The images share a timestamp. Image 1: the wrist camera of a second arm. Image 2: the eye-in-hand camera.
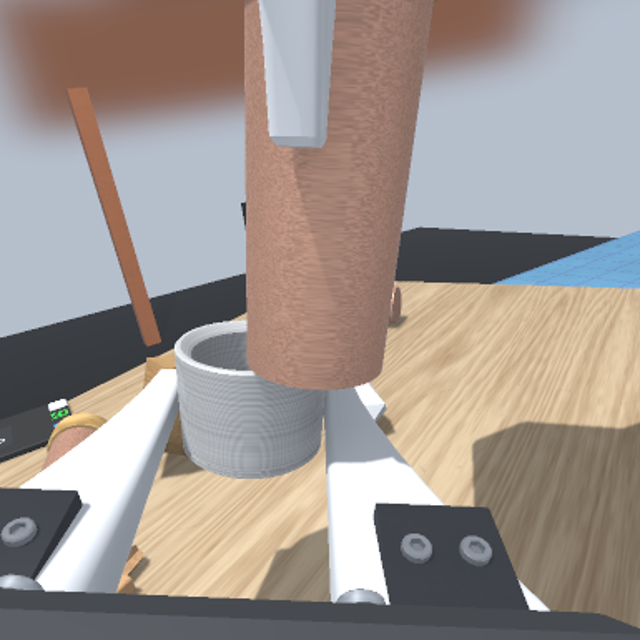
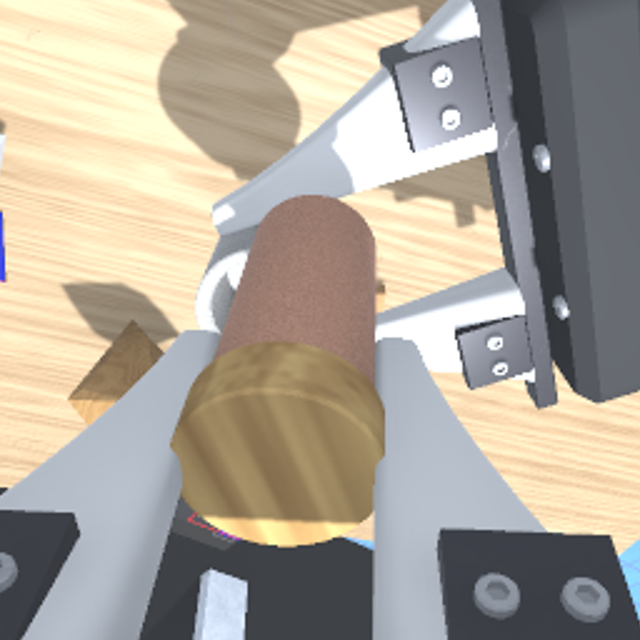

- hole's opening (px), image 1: (252, 342)
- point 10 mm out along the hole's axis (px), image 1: (252, 296)
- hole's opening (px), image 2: (269, 317)
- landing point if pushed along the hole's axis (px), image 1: (313, 373)
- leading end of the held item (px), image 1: (314, 360)
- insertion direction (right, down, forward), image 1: [-0.04, 0.89, 0.46]
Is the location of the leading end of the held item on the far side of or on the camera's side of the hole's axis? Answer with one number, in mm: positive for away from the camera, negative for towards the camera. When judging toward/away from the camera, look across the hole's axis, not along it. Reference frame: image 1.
-15.3
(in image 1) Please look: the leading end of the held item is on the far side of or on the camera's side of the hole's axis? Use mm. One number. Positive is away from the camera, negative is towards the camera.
-15.3
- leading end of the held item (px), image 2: (315, 254)
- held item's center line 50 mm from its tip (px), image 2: (287, 415)
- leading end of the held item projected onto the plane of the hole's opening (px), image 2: (316, 248)
